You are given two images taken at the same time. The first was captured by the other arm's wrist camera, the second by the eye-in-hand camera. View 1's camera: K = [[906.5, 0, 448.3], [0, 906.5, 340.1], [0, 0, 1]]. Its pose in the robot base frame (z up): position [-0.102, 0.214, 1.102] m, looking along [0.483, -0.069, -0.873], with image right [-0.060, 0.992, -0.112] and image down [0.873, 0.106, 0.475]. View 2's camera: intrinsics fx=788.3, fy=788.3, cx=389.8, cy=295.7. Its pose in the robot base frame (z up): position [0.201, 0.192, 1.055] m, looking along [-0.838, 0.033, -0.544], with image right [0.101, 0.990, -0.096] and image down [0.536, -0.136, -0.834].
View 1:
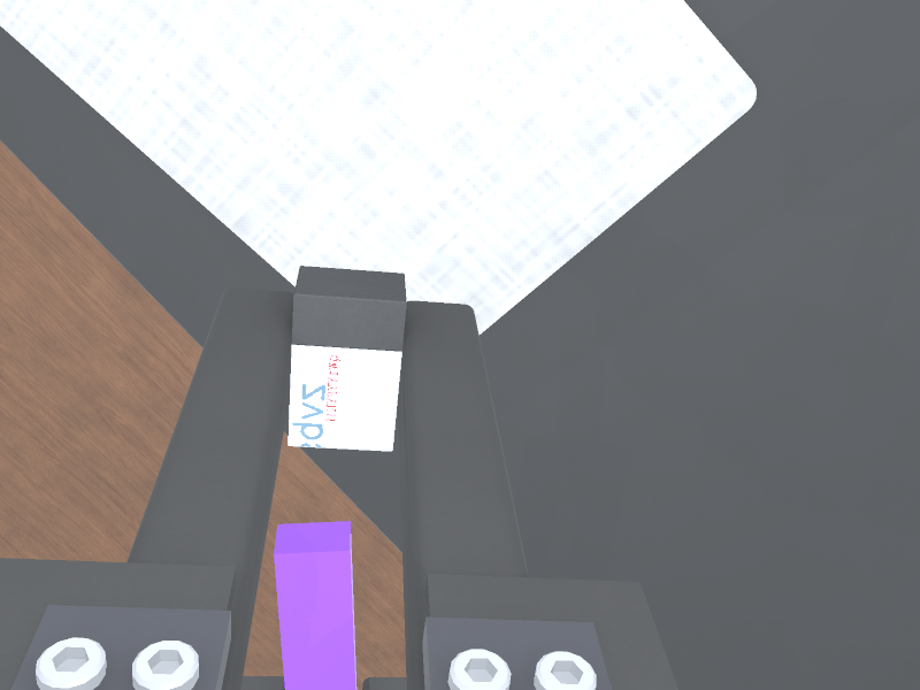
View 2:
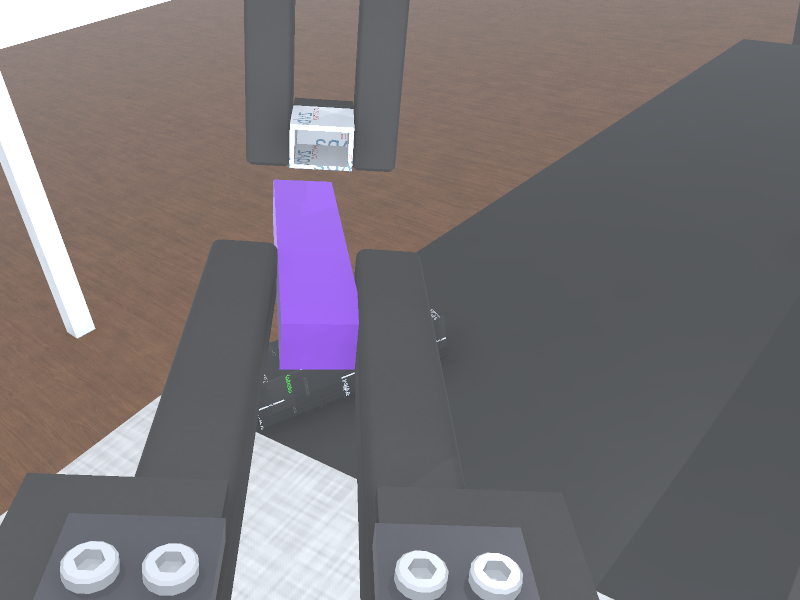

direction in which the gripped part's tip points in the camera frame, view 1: [0.01, -0.91, -0.42]
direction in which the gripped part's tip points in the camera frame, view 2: [-0.15, -0.47, 0.87]
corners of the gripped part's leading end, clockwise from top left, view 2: [273, 179], [331, 181], [329, 216], [272, 214]
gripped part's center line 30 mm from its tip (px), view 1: [320, 654]
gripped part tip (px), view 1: [313, 537]
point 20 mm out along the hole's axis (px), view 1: [335, 521]
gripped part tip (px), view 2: [302, 198]
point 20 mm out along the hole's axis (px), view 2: [319, 173]
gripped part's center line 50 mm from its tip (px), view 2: [314, 290]
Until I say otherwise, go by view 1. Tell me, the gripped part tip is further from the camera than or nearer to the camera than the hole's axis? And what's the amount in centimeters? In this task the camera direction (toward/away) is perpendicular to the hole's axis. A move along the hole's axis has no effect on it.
further, 0.44 cm
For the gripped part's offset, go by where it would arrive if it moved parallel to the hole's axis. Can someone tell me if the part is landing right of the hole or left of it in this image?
It's landing left of it.
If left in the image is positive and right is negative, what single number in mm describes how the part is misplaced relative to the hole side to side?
+4.1 mm
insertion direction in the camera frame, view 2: [-0.05, -0.48, 0.87]
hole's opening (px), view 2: [321, 148]
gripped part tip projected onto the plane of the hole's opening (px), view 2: [306, 162]
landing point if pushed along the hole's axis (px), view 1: [319, 417]
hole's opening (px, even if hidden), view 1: [341, 430]
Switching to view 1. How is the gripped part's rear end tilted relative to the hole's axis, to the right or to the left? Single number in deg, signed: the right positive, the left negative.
+5.2
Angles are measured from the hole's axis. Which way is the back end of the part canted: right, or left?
It's canted right.
